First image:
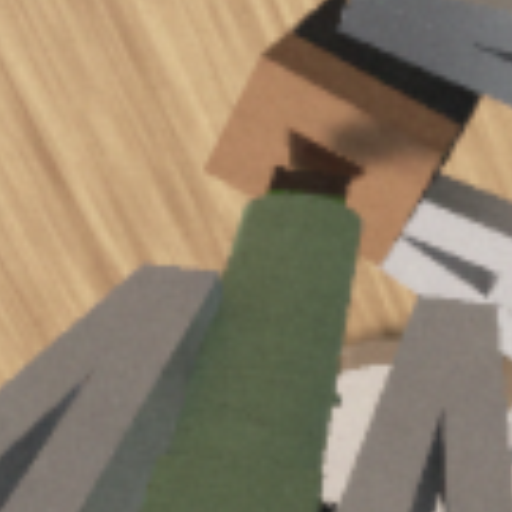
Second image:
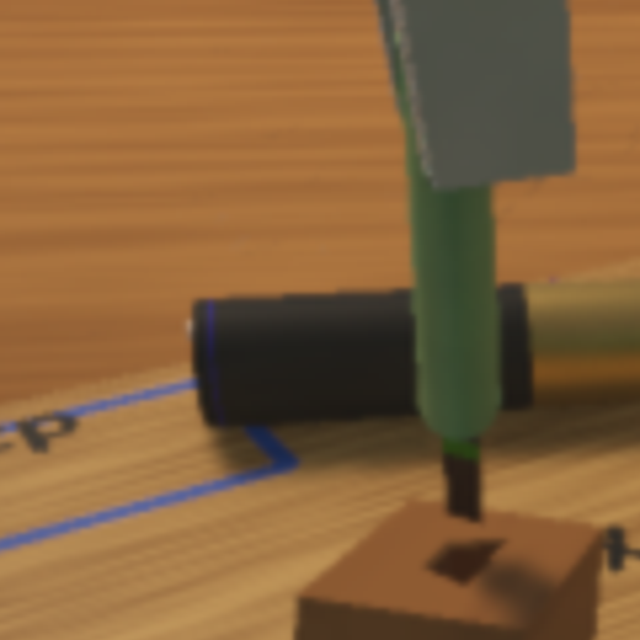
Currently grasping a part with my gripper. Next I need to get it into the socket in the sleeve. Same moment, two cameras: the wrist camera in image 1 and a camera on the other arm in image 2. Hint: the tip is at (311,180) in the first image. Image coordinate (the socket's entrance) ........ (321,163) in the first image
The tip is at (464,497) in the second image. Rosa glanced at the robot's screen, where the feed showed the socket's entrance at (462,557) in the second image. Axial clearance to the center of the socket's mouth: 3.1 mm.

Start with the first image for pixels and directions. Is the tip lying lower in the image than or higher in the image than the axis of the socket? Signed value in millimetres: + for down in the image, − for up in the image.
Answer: 0.1
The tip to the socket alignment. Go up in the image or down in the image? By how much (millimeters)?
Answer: up, 0.1 mm
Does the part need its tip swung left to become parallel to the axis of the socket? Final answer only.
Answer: no
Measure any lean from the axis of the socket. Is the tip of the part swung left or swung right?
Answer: It's swung left.
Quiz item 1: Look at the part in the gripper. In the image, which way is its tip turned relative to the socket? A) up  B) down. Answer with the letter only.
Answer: A
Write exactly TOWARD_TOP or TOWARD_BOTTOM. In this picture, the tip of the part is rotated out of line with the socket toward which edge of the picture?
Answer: TOWARD_TOP
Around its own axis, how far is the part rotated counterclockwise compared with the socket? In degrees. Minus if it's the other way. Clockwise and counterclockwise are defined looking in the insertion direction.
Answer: 18
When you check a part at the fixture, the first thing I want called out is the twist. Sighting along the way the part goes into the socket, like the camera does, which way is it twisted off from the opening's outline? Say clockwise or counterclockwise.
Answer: counterclockwise
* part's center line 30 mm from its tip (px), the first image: (247,451)
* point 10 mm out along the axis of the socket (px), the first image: (276,217)
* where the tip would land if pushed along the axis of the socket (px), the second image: (461,559)
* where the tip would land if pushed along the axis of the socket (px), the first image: (325,164)
